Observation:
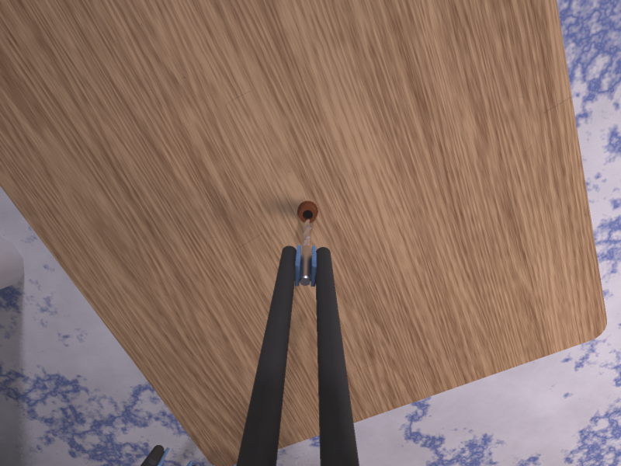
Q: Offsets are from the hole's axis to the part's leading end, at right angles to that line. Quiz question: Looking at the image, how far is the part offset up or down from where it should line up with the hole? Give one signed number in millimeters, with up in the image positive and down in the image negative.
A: -3.7 mm
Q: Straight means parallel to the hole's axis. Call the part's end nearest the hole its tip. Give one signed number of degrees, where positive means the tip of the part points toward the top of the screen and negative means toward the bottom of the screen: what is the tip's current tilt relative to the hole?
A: 13
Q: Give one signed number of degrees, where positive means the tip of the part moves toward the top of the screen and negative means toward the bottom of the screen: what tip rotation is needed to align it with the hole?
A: -13
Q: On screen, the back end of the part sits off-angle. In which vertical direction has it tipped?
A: Down
